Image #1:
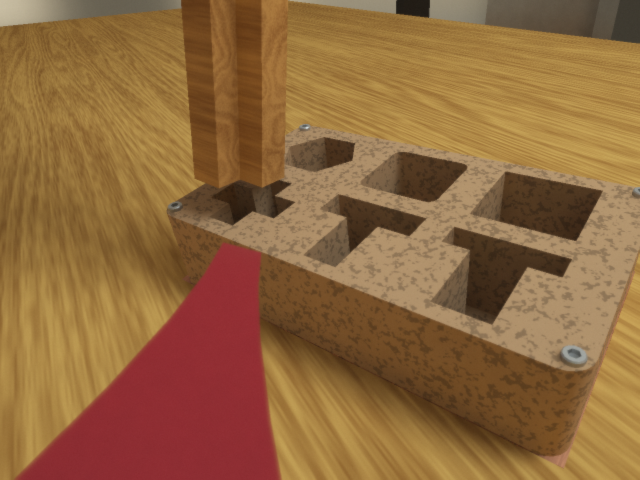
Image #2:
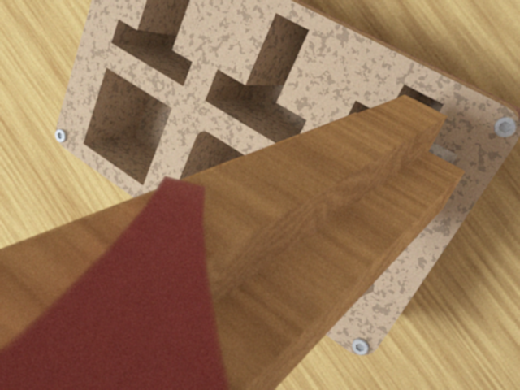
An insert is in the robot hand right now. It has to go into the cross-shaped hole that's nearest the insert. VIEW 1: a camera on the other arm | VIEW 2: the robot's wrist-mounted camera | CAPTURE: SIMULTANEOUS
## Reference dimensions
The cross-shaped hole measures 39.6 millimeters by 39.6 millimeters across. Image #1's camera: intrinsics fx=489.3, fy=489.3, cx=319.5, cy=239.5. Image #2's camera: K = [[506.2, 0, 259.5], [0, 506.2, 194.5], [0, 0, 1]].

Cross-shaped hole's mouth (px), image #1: (252, 199)
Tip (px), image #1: (239, 170)
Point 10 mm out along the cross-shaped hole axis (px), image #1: (247, 180)
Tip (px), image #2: (398, 159)
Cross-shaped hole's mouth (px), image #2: (394, 145)
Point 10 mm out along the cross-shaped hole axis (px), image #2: (387, 148)
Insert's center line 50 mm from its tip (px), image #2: (326, 206)
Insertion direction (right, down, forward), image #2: [0.44, -0.18, 0.88]
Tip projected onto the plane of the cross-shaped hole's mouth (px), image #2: (405, 155)
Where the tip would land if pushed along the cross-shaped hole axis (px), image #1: (245, 196)

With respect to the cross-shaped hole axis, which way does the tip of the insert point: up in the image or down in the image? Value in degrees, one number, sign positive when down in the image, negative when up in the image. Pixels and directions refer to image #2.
-7.0

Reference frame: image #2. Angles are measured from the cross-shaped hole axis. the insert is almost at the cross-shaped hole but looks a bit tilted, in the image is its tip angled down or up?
its tip is angled up.

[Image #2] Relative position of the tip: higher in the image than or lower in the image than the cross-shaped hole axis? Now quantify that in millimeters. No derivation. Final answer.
Lower, 3 mm

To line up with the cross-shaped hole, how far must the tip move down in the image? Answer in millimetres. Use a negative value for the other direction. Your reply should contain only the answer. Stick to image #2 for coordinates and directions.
-3

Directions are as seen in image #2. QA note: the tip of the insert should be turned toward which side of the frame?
Left

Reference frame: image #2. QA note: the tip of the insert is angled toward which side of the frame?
Right
